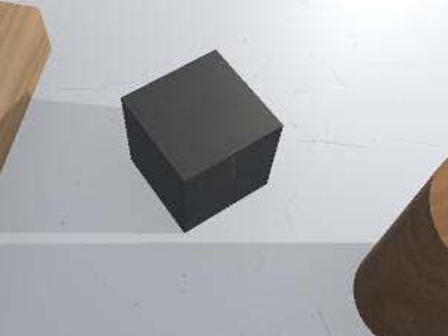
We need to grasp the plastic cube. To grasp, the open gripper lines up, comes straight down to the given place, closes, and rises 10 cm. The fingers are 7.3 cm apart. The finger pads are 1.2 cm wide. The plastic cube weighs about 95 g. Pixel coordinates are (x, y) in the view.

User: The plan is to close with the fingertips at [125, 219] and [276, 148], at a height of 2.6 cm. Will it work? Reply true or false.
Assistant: true
